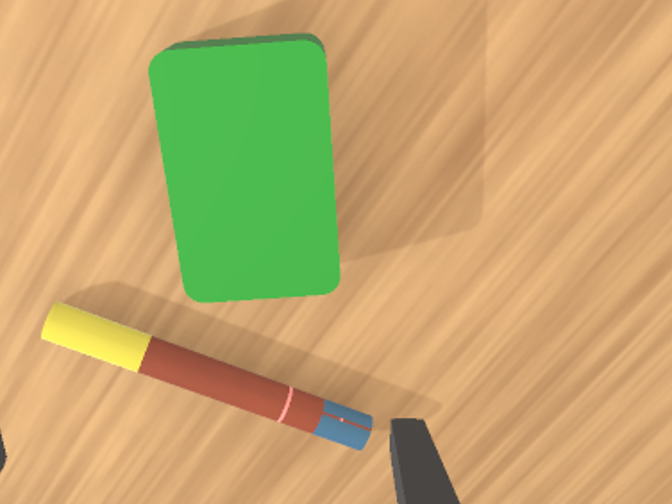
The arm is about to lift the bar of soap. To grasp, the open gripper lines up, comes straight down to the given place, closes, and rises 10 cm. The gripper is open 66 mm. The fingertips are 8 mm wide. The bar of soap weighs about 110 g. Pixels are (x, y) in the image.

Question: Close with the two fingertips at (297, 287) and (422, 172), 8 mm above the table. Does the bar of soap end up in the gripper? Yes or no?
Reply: No
